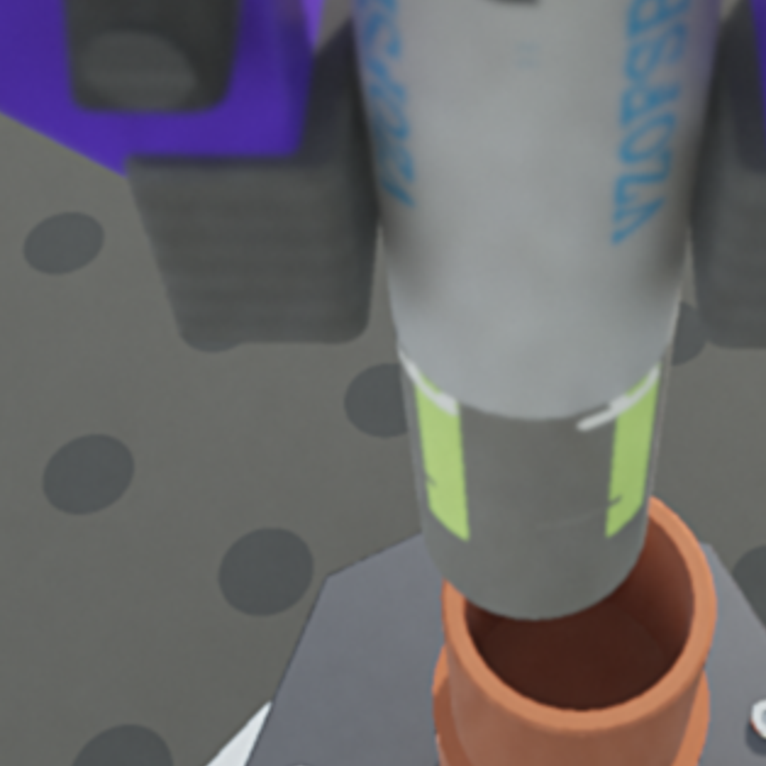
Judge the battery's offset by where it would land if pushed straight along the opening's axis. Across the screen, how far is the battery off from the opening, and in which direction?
4 mm to the left
